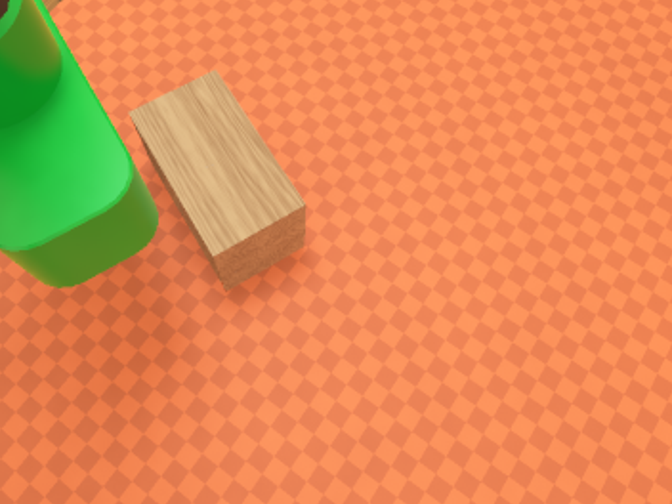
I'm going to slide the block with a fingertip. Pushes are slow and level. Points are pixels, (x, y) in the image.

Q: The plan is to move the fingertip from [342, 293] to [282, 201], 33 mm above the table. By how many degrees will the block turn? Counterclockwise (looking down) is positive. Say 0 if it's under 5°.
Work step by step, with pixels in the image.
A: In the image, it goes mostly up.
The center of mass is at [221, 183].
The push's line passes right of the center of mass.
Pushing up, right of the center of mass, turns it counterclockwise.
Answer: 10
